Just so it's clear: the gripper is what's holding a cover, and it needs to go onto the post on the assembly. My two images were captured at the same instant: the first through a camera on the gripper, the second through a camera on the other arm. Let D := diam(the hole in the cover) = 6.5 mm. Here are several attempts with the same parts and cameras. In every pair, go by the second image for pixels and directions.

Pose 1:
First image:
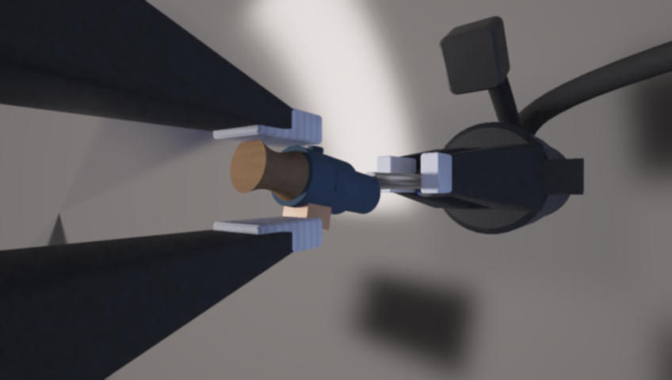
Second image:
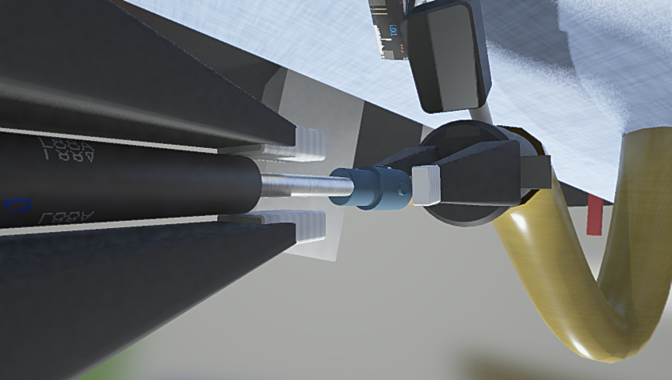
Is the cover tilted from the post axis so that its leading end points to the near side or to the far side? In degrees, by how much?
10° to the far side
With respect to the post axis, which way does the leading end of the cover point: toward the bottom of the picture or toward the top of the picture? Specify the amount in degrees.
1° up
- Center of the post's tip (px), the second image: (345, 186)
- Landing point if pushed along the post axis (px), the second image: (334, 186)
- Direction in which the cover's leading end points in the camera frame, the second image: [-0.69, -0.03, -0.72]
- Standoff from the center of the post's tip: 3 mm

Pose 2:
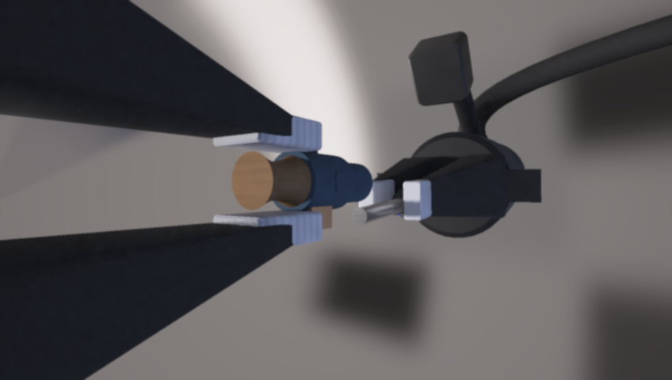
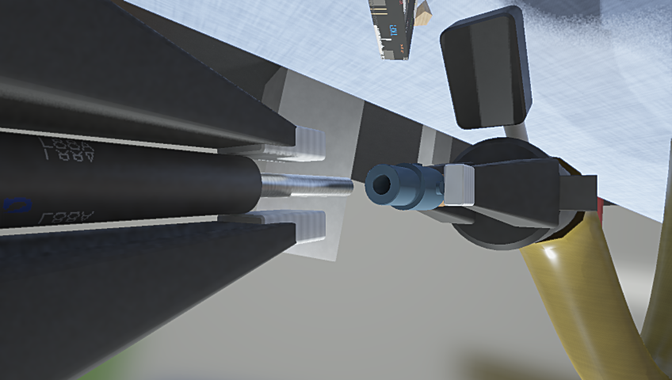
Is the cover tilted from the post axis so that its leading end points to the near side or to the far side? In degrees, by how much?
4° to the far side
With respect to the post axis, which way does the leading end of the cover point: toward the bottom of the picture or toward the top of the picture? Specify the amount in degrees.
2° up
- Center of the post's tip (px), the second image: (345, 186)
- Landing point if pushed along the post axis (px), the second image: (377, 184)
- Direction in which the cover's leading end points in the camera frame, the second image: [-0.62, -0.04, -0.79]
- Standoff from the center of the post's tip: 3 mm

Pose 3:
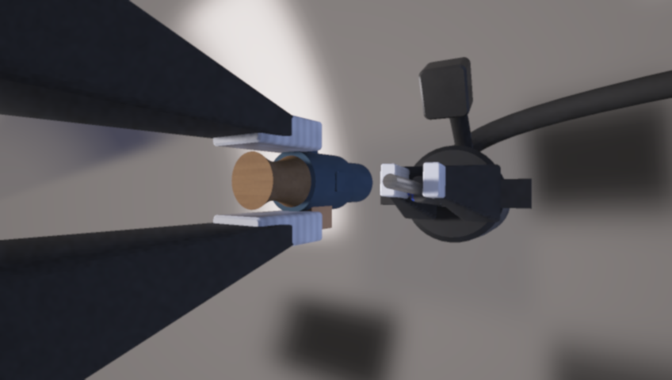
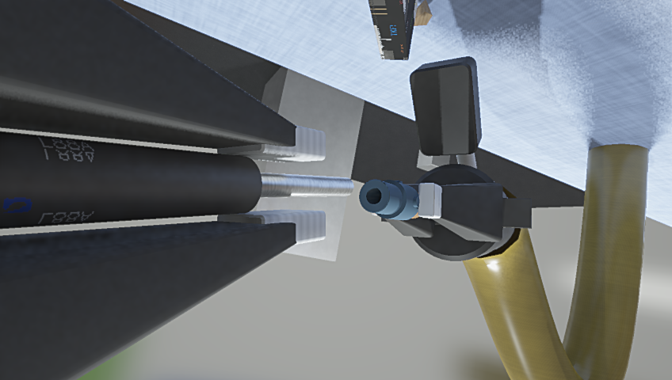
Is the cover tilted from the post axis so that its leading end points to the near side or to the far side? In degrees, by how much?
4° to the near side
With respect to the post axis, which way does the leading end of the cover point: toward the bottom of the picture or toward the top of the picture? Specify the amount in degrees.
6° up
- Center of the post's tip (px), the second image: (345, 186)
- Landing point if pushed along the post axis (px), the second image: (338, 196)
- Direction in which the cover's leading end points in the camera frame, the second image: [-0.50, -0.11, -0.86]
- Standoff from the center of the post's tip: 24 mm

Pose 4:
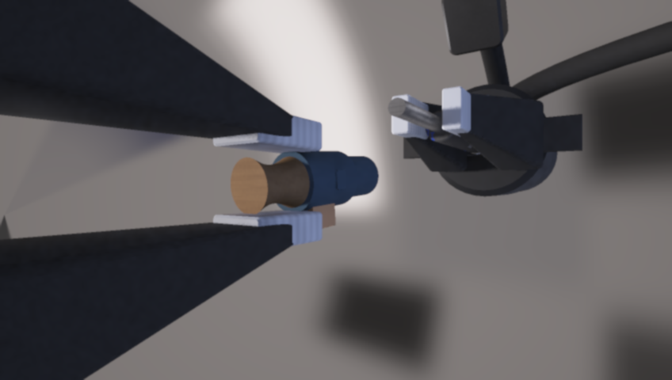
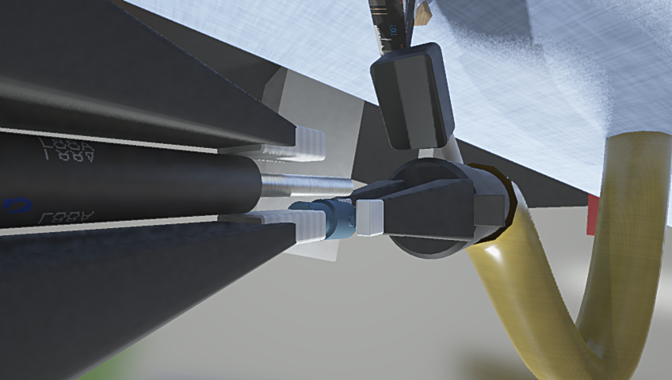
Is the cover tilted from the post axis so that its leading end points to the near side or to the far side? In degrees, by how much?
5° to the near side
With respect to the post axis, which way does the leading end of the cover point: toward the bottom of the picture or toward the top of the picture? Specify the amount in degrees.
4° up
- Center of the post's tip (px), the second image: (345, 186)
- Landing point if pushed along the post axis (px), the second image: (295, 219)
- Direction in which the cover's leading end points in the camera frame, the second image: [-0.49, -0.08, -0.87]
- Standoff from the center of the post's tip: 2 mm
